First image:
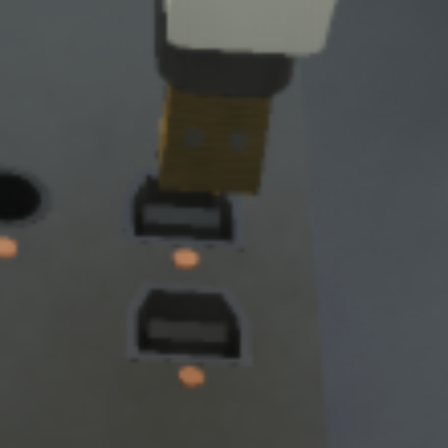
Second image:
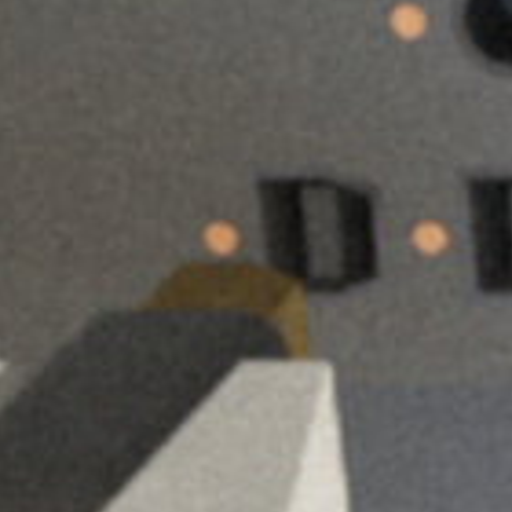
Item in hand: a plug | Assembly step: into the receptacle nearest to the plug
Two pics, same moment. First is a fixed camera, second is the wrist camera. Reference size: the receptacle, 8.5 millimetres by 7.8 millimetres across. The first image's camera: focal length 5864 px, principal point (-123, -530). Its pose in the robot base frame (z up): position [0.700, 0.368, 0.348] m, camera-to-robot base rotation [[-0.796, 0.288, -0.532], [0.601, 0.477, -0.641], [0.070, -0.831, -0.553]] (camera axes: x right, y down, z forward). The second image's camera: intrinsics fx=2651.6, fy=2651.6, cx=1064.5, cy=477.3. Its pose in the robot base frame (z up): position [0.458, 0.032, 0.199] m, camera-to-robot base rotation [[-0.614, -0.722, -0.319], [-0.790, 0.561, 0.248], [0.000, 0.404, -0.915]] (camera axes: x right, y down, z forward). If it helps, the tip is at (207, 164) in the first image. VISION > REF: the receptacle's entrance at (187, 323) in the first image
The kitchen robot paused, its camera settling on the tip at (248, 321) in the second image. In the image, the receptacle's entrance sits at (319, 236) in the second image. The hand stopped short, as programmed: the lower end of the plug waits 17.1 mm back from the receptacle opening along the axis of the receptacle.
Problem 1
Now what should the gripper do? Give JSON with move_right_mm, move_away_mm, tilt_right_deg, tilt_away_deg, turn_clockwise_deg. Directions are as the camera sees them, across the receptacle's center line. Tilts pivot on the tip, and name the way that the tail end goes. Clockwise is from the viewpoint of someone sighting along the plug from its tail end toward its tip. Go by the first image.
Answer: {"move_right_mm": 0.1, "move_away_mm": 0.0, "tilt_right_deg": 0, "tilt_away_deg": 0, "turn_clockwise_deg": 0}
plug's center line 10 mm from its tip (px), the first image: (219, 68)
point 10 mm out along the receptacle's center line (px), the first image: (200, 231)
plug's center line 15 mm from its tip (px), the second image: (175, 412)
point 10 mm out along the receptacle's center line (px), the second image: (279, 285)
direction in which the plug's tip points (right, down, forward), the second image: [0.00, -0.40, 0.91]
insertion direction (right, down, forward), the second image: [0.00, -0.40, 0.91]
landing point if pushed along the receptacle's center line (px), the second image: (318, 234)
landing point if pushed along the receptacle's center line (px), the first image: (186, 323)
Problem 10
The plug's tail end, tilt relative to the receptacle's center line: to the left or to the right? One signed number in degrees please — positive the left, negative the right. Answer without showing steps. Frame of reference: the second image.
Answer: 0
